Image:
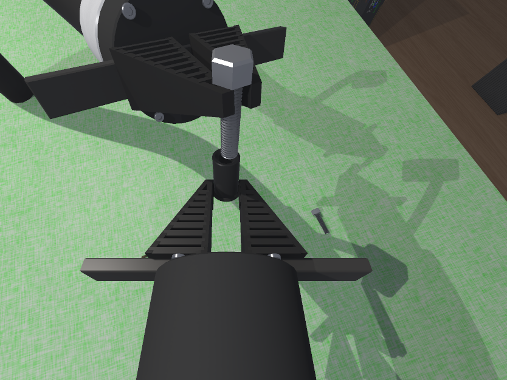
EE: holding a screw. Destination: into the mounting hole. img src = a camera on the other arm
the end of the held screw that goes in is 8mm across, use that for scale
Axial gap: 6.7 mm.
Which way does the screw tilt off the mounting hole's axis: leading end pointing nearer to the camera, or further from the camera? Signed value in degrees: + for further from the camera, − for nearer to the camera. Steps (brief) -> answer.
Leading end at (229, 153)
30 mm back along its center line: (231, 90)
If it were straight, that would be at (230, 87)
The difference has a component of 3.0 px nearer to the camera
At about 1.35 px/mm, that's 3.0 / 1.35 = 2.2 mm
Its rear end leans asin(2.2 / 30) = 4° that way, so its leading end points further from the camera
Answer: 4
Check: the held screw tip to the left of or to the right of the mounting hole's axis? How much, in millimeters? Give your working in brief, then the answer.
Leading end at (229, 153), mounting hole at (226, 156)
Gap along the axis ≈ 6.7 mm
Pushed straight in, it lands at (229, 164)
Its miss has a component of 3.0 px to the right
Scale that way ≈ 2.03 px/mm
Offset = 3.0 / 2.03 = 1.5 mm
Answer: 1.5 mm right
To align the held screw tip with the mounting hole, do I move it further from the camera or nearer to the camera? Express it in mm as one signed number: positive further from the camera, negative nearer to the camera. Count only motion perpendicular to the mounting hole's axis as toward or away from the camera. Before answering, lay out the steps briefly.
Leading end at (229, 153), mounting hole at (226, 156)
Gap along the axis ≈ 6.7 mm
Pushed straight in, it lands at (229, 164)
Its miss has a component of 8.2 px nearer to the camera
Scale that way ≈ 1.37 px/mm
Offset = 8.2 / 1.37 = 6.0 mm
Answer: 6.0
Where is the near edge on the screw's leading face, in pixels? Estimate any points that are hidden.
(229, 159)
